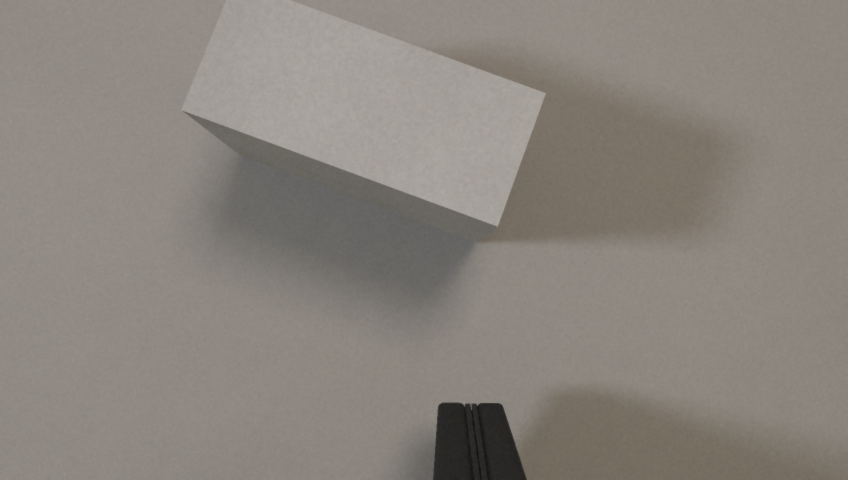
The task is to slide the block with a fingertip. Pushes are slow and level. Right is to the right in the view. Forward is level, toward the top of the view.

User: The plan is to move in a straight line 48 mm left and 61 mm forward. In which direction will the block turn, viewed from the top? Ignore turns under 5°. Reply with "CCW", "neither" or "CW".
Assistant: CW

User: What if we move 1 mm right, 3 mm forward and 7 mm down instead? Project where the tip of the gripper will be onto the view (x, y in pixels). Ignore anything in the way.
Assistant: [470, 424]

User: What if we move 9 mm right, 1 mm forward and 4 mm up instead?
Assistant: [518, 446]

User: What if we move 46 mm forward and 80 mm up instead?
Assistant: [571, 19]
